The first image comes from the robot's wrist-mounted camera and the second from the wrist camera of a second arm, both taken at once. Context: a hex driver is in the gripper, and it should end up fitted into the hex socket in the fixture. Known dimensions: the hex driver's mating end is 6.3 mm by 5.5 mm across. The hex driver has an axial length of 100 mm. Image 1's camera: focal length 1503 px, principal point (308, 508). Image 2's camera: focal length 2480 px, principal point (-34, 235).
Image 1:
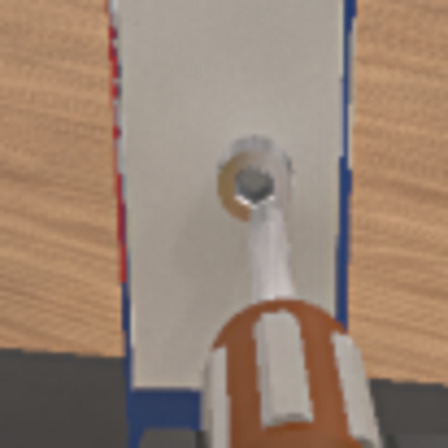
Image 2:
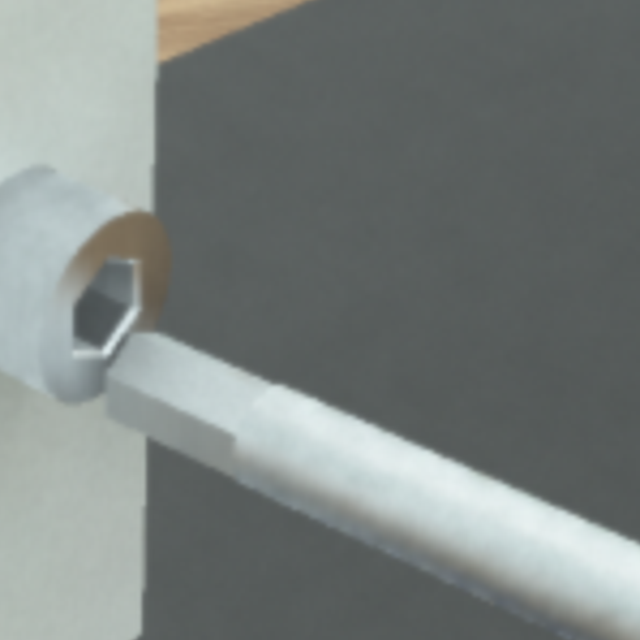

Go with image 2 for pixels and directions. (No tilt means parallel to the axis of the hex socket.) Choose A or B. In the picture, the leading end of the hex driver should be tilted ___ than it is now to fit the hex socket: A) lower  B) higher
B
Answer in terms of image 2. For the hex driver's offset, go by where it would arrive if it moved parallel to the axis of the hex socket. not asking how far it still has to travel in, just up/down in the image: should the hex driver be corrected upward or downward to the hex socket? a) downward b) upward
b
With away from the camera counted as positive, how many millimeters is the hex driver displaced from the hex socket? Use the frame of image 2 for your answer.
5.2 mm
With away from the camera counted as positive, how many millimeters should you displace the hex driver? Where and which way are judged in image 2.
-5.2 mm
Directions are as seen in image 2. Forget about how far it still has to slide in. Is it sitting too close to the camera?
No
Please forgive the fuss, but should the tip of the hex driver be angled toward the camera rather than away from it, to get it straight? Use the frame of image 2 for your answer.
No
